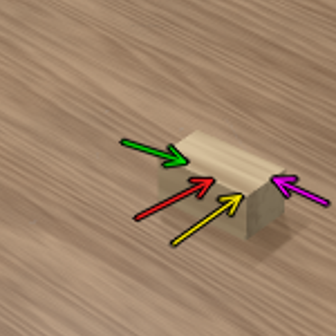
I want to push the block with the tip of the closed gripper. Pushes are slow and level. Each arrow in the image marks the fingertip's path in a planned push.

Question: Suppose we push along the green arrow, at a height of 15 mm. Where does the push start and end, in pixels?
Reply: From [123, 141] to [184, 161]

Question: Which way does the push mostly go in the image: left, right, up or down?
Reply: right

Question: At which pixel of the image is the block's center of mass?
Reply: [221, 184]

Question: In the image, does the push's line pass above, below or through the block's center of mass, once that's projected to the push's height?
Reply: Through it

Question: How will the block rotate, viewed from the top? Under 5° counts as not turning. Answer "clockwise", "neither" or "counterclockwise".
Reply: neither
